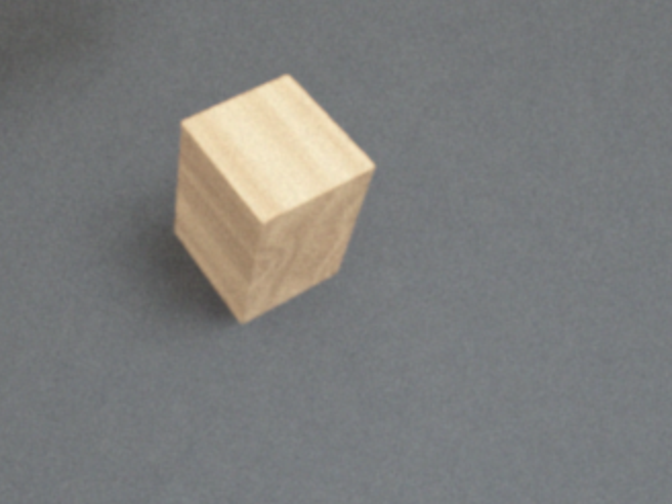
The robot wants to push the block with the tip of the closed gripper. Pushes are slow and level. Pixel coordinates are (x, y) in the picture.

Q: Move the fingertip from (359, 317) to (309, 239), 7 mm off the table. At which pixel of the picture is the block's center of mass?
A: (264, 202)

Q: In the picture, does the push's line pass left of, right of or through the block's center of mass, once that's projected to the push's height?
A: Right of it

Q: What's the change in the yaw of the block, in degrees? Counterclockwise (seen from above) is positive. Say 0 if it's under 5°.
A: 27
